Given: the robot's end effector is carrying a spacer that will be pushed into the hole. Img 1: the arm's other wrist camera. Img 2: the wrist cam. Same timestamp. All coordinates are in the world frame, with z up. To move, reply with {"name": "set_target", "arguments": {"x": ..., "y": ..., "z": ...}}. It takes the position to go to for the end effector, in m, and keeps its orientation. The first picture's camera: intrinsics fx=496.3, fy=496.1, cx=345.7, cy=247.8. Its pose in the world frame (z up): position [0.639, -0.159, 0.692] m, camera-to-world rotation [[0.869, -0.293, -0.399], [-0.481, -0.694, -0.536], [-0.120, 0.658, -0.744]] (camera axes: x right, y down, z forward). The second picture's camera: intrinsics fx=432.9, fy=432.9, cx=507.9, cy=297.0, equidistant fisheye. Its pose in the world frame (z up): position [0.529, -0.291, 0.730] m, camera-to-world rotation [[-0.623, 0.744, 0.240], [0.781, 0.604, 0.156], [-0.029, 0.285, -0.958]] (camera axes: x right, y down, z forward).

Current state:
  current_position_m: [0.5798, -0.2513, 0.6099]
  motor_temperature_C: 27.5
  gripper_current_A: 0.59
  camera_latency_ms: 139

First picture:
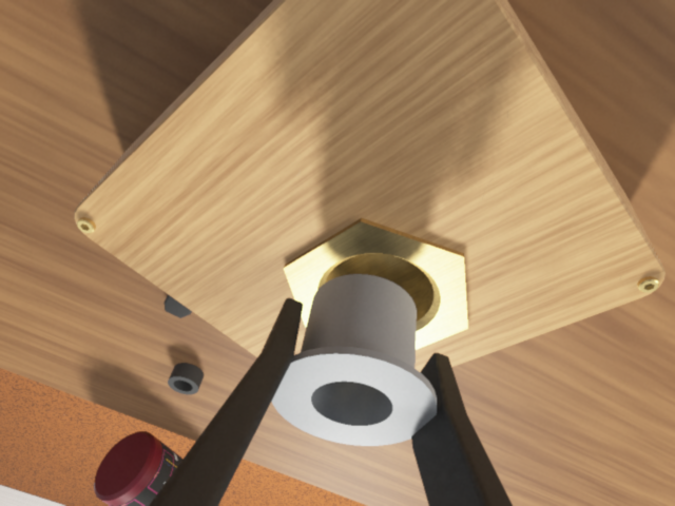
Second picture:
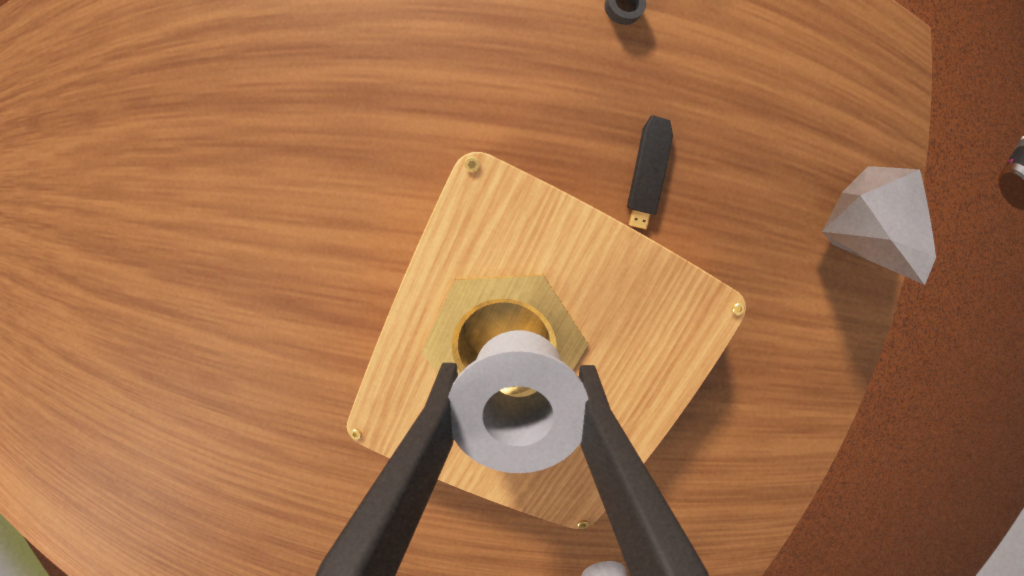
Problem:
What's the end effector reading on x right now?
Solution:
0.5798 m
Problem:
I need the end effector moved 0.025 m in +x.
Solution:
{"name": "set_target", "arguments": {"x": 0.6048, "y": -0.2513, "z": 0.6099}}
